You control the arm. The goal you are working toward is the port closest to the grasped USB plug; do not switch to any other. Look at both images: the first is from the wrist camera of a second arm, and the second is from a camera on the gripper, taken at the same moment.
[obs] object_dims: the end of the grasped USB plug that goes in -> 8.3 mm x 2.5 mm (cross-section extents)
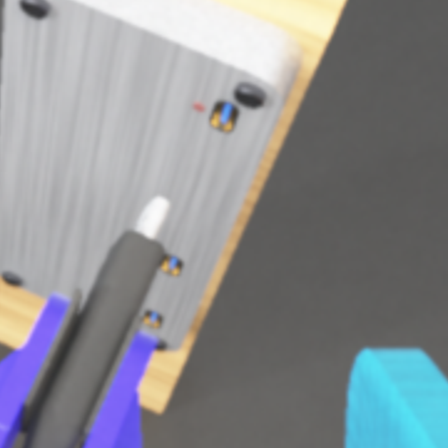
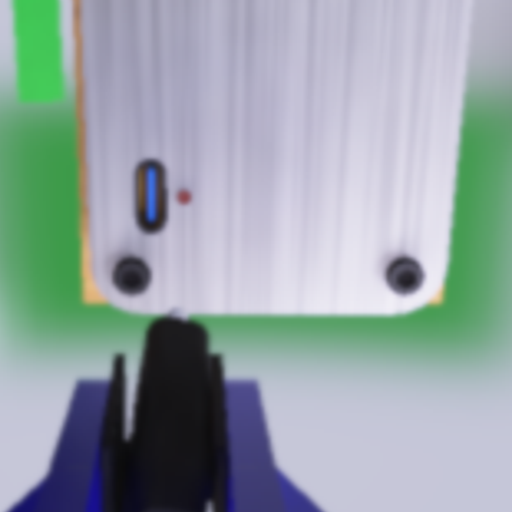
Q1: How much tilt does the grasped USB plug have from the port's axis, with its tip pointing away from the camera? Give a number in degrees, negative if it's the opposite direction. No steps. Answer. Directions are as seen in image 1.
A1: 0
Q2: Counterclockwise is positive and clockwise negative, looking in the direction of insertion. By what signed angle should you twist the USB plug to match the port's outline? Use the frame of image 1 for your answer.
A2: +11°
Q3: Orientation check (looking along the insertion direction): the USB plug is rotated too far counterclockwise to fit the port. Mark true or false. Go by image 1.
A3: False
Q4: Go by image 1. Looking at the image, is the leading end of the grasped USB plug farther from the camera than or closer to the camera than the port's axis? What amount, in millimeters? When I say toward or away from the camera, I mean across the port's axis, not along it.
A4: closer, 10 mm
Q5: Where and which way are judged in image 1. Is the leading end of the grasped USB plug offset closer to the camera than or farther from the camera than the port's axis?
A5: closer
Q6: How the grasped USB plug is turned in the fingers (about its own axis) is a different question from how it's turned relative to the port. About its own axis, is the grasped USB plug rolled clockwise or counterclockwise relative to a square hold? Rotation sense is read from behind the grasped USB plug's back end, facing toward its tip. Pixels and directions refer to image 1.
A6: clockwise
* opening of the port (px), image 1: (224, 116)
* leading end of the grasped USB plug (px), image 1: (156, 208)
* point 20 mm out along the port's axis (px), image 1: (177, 220)
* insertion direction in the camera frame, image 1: [0.41, -0.81, 0.42]
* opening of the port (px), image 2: (150, 197)
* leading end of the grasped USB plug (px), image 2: (172, 340)
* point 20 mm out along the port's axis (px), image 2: (144, 246)
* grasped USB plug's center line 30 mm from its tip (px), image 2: (166, 478)
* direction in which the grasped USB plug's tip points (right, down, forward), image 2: [0.00, -0.38, 0.92]
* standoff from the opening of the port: 24 mm
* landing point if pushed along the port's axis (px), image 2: (175, 268)
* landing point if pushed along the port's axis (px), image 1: (215, 80)
